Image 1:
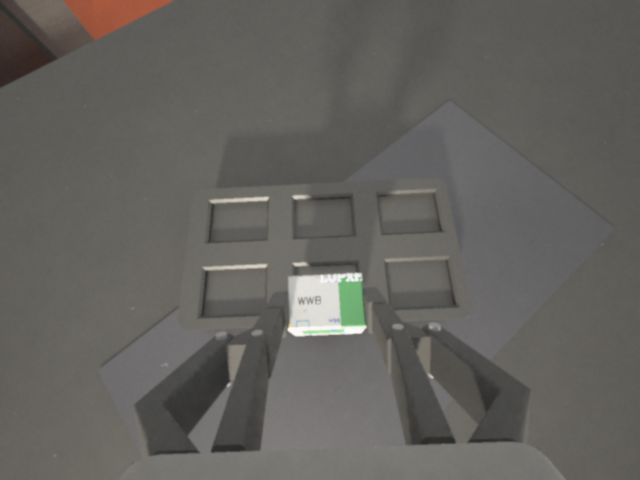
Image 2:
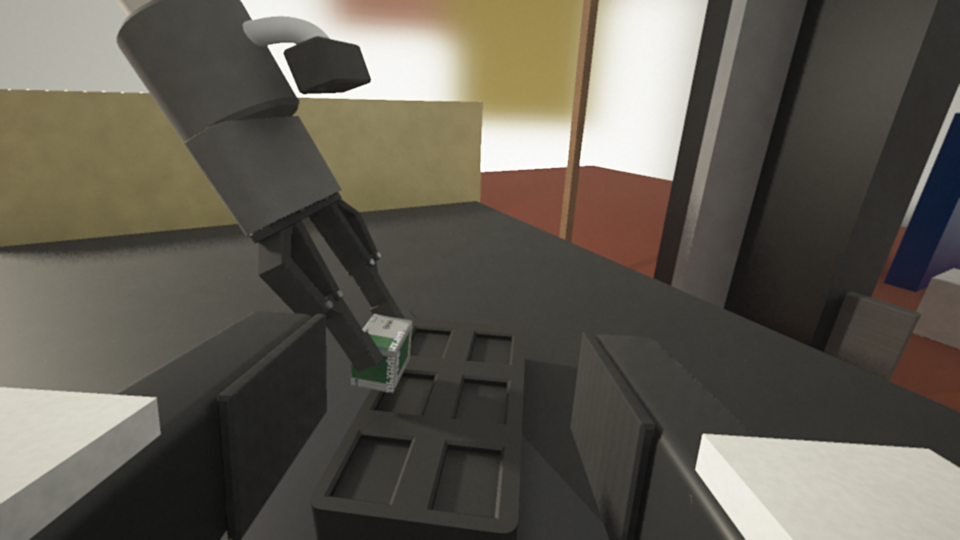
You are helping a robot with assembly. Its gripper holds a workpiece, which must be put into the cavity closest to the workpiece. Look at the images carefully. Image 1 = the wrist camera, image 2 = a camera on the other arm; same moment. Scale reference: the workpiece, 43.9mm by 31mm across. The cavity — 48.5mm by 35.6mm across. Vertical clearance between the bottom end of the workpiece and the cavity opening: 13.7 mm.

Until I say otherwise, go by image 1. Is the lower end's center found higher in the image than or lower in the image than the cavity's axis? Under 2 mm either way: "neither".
lower

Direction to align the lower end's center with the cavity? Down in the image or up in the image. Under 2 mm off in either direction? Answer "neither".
up

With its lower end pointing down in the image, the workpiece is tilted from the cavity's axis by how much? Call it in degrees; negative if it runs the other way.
+6

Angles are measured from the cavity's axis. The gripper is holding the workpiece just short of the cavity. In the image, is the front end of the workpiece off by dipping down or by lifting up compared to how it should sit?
down

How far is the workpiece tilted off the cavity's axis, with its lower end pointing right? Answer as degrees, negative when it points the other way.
+1

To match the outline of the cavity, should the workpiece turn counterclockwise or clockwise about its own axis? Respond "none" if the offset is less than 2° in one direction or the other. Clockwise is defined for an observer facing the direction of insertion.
none

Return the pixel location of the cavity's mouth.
(326, 286)

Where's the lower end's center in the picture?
(326, 311)

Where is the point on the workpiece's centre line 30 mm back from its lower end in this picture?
(326, 302)

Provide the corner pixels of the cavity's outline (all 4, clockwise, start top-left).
(295, 265), (356, 262), (360, 309), (295, 311)

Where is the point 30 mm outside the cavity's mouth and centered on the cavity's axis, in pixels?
(326, 279)

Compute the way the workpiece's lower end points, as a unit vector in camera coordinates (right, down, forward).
[0.04, 0.41, 0.91]

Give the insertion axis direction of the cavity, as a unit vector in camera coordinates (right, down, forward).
[0.03, 0.31, 0.95]

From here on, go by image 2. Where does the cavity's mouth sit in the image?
(406, 389)

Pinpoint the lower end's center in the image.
(381, 372)

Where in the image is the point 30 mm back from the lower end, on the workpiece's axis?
(383, 338)

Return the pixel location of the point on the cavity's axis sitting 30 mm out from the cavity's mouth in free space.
(405, 356)

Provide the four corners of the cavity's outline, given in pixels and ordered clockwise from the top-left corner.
(393, 369), (435, 373), (421, 413), (373, 408)

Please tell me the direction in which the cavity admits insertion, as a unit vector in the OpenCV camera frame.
[-0.03, 0.93, 0.37]

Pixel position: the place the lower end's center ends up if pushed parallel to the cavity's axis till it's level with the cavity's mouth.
(382, 386)

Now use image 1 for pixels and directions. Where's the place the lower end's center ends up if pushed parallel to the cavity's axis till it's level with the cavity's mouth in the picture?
(327, 312)
